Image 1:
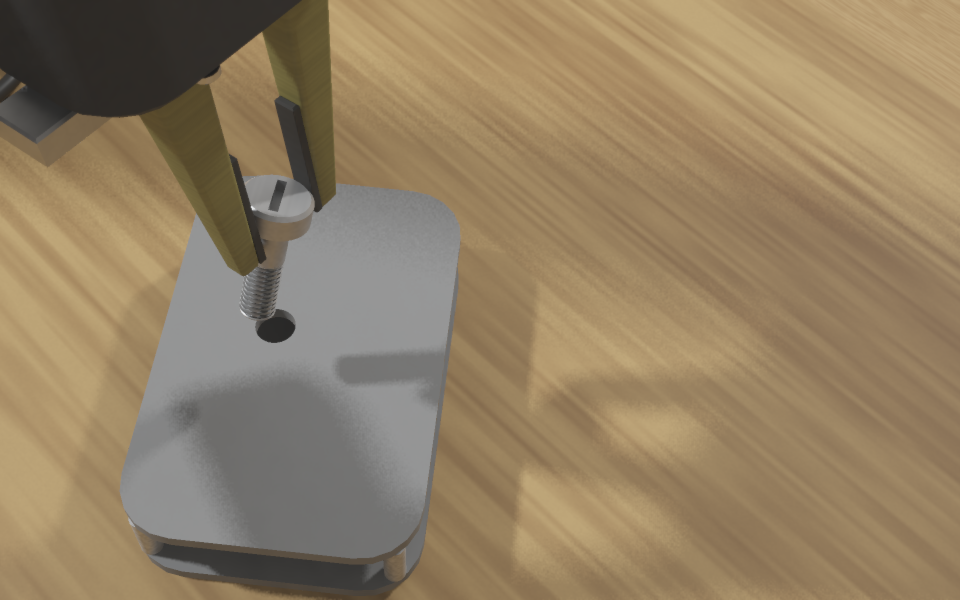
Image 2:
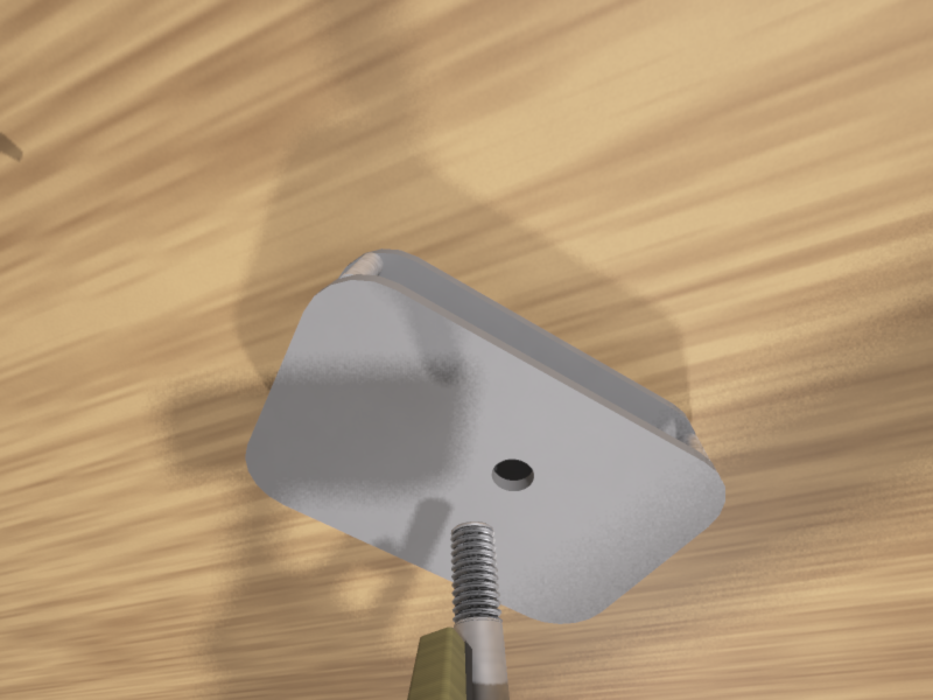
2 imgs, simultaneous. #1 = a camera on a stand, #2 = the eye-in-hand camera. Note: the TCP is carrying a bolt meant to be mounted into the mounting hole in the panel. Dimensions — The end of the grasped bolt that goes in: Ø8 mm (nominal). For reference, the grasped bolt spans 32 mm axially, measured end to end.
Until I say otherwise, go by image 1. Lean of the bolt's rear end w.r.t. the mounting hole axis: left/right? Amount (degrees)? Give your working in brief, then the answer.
Leading end at (257, 309)
30 mm back along its center line: (276, 201)
If it were straight, that would be at (240, 225)
The difference has a component of 39.8 px right
At about 5.08 px/mm, that's 39.8 / 5.08 = 7.8 mm
Its rear end leans asin(7.8 / 30) = 15° that way, so its leading end points left
Answer: Right, 15°
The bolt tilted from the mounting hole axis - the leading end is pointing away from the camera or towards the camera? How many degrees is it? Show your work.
Leading end at (257, 309)
30 mm back along its center line: (276, 201)
If it were straight, that would be at (240, 225)
The difference has a component of 22.3 px away from the camera
At about 3.94 px/mm, that's 22.3 / 3.94 = 5.7 mm
Its rear end leans asin(5.7 / 30) = 11° that way, so its leading end points towards the camera
Answer: Towards, 11°
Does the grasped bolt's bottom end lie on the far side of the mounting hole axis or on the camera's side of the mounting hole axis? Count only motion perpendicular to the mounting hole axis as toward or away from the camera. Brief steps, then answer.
Image 1: leading end at (257, 309), mounting hole at (275, 325)
Image 2: leading end at (472, 530), mounting hole at (512, 475)
Let g be the gap along the axis, d the offset away from image 1's camera, and s the offset to the right in image 1
s ≈ -3.4 mm
In image 1 it looks 4.2 mm out along the axis: 0.55 g + 0.83 d + 0.01 s = 4.2
In image 2 it looks -7.2 mm across the axis (right is positive): 0.98 d - 0.21 s = -7.2
Solving: g = 19.9 mm, d = -8.1 mm
Answer: Camera's side
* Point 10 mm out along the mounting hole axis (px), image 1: (271, 302)
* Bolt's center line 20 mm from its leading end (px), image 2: (480, 661)
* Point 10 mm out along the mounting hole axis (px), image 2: (512, 510)
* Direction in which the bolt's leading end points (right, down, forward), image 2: [-0.05, -0.70, 0.71]
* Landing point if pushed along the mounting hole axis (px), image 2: (480, 456)
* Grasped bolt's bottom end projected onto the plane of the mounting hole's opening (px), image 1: (266, 357)
